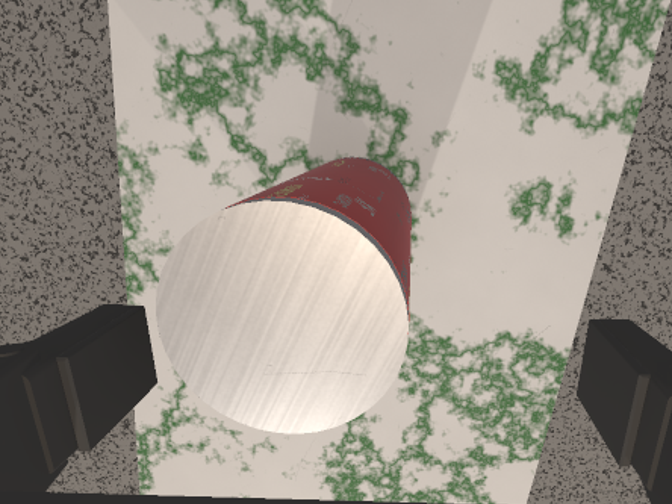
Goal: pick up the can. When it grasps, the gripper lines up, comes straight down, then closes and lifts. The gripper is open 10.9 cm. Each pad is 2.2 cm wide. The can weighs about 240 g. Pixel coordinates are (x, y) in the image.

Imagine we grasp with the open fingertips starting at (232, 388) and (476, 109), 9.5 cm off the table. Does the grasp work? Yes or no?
Yes
